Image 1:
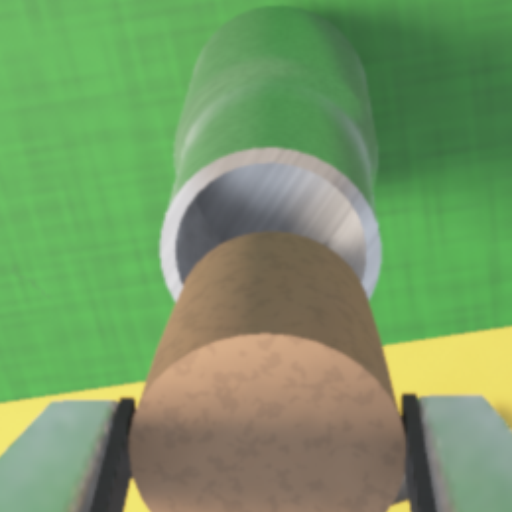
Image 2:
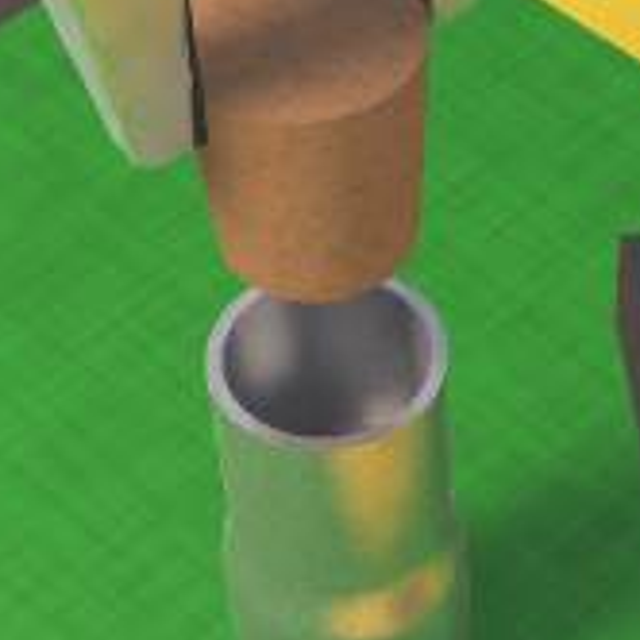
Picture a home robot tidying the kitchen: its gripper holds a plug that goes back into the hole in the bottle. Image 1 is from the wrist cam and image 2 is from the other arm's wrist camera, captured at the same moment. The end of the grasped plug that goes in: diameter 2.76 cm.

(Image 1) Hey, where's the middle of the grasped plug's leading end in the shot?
[273, 323]
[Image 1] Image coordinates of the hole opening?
[271, 256]
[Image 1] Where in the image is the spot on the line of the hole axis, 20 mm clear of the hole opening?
[267, 315]
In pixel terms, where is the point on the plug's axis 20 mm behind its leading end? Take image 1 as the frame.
[270, 400]
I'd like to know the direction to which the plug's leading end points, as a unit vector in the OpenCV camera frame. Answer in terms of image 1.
[-0.03, -0.53, 0.85]
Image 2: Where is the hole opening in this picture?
[326, 354]
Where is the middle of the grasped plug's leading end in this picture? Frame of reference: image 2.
[318, 226]
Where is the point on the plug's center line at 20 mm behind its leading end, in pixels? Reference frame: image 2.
[308, 110]
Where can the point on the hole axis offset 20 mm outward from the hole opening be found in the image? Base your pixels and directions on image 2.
[317, 252]
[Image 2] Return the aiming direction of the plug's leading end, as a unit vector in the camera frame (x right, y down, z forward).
[0.03, 0.64, 0.76]
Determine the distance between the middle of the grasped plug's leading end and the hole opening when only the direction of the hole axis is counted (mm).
23.6 mm
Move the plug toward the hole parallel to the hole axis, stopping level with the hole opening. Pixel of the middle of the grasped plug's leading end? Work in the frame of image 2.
[329, 348]
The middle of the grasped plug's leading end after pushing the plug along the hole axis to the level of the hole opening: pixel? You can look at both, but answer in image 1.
[277, 251]
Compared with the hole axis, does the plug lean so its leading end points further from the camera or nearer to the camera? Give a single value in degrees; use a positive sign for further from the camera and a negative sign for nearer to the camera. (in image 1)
0.0
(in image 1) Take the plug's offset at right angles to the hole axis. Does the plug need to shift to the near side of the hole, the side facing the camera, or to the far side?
far
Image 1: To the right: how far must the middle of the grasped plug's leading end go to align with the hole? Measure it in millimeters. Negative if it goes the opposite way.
-0.8
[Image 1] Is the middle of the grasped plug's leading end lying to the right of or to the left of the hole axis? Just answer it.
Right
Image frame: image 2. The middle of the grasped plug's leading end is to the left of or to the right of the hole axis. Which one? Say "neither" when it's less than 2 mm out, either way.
neither
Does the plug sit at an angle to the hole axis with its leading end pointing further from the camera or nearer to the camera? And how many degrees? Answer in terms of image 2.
0.0°
